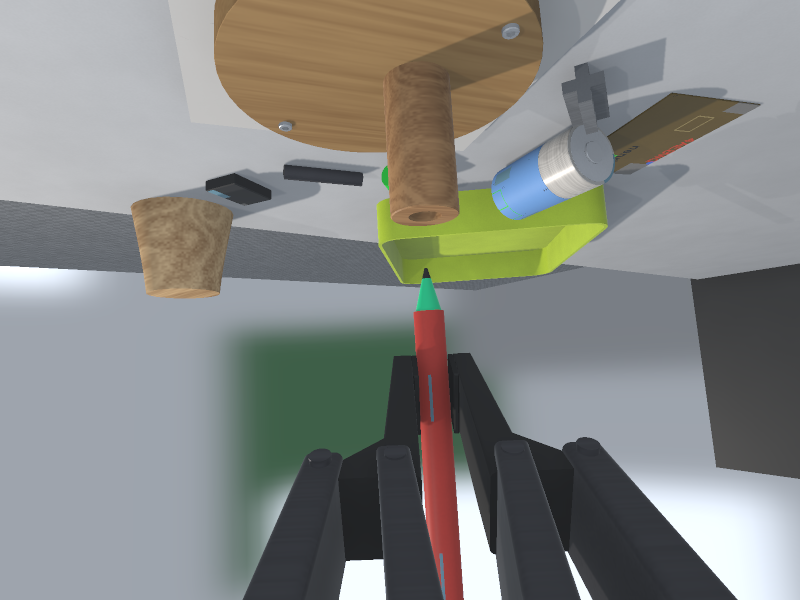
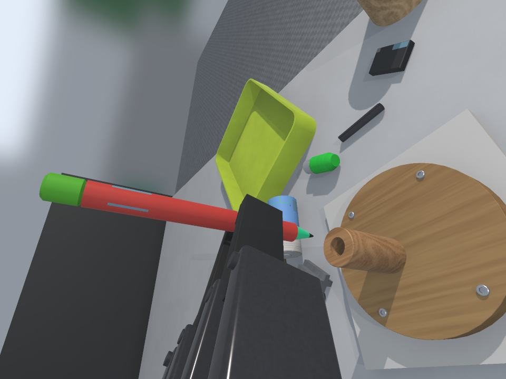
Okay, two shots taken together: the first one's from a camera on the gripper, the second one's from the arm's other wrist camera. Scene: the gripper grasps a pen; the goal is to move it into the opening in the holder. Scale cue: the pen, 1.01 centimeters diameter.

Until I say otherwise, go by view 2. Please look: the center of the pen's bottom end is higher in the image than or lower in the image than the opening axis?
Higher

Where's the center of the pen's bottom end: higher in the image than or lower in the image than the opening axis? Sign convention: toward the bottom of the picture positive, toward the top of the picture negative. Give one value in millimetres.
-3

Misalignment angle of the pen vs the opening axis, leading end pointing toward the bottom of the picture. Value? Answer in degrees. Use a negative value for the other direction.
0

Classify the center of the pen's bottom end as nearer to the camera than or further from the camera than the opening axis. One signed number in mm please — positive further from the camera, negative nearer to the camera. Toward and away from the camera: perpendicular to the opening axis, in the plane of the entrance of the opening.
3

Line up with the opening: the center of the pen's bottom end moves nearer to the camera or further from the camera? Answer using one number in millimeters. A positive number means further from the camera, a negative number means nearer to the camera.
-3
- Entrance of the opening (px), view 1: (425, 216)
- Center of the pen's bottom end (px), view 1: (425, 268)
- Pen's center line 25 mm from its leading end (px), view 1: (430, 343)
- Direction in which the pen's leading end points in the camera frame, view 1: [-0.06, -0.99, 0.12]
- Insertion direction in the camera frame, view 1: [-0.06, -0.99, 0.12]
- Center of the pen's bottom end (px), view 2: (312, 236)
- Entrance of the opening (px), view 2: (337, 246)
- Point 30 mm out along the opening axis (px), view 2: (295, 239)
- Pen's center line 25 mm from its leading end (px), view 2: (275, 229)
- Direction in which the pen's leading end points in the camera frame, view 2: [0.86, 0.22, 0.45]
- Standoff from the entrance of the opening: 16 mm
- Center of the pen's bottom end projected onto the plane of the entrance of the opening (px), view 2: (334, 240)
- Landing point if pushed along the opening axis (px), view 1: (422, 220)
